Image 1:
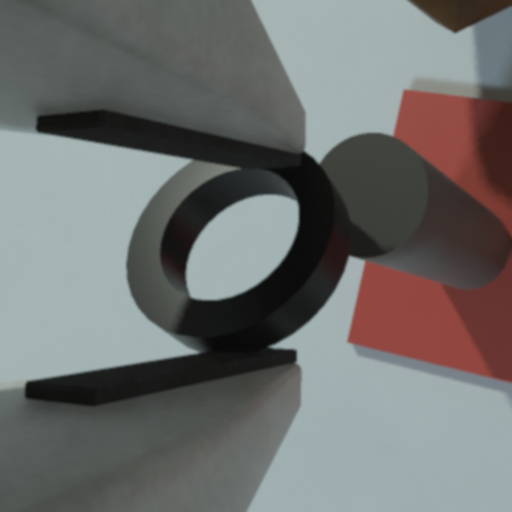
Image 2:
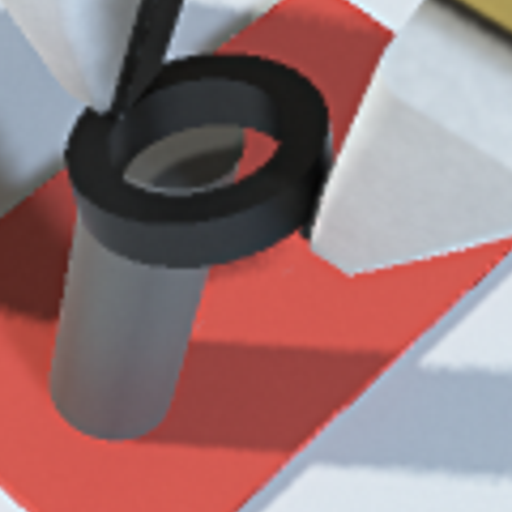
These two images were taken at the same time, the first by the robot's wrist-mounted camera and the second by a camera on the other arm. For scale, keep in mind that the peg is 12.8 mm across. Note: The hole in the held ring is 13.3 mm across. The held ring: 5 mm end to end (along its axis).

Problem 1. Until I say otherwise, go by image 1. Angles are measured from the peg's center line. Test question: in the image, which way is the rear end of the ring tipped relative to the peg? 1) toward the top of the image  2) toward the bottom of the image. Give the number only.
1
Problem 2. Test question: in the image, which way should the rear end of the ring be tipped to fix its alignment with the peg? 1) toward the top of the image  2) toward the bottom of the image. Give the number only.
2
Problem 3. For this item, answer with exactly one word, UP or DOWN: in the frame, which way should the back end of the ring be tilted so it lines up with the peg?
DOWN
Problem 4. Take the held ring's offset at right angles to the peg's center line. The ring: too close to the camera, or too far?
Too far
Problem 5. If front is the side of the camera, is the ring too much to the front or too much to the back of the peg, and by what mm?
Too much to the back, 6 mm.
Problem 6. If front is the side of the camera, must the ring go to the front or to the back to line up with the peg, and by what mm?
To the front, 6 mm.
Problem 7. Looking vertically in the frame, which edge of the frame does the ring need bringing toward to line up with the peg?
The top edge
